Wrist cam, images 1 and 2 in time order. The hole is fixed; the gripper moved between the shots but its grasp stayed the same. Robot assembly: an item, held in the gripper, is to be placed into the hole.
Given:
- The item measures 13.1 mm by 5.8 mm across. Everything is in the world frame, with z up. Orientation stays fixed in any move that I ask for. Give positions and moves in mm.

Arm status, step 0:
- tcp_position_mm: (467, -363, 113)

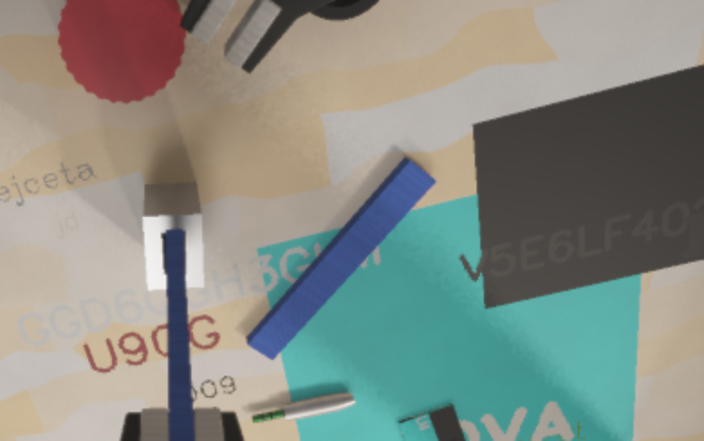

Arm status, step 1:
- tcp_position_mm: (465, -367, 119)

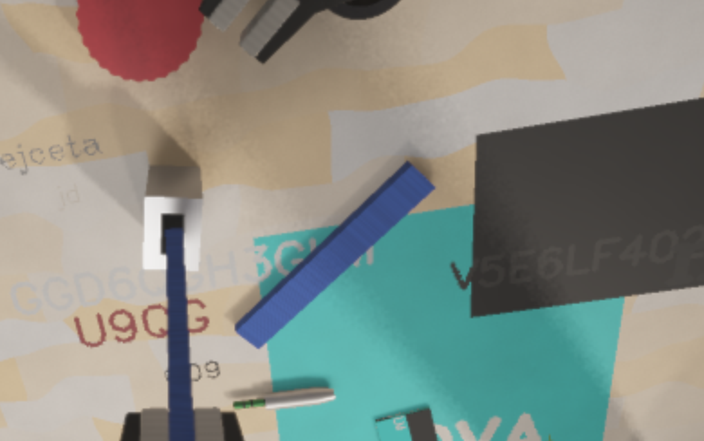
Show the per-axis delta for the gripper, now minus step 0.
(-2, -4, 6)
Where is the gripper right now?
(465, -367, 119)
